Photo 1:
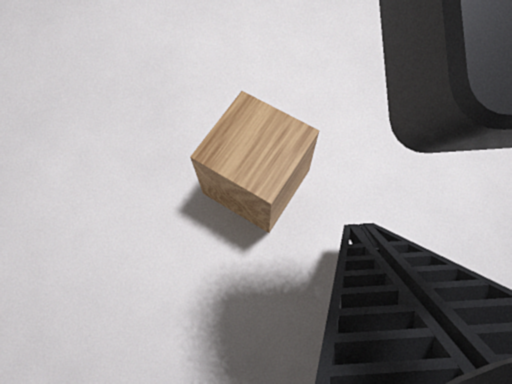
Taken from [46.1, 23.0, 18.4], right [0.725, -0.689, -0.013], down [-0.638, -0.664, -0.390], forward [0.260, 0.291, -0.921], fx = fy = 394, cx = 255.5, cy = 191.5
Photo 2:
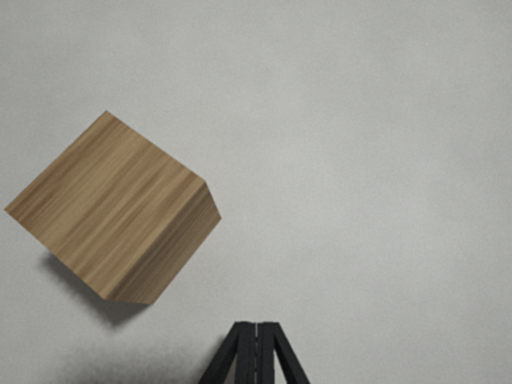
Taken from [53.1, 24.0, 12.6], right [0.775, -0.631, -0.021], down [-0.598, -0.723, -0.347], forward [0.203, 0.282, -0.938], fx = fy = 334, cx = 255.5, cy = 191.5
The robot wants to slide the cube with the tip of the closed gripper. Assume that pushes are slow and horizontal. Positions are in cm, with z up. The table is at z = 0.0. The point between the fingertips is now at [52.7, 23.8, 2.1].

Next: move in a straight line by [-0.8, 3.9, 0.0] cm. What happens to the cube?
It slides along with almost no turn.
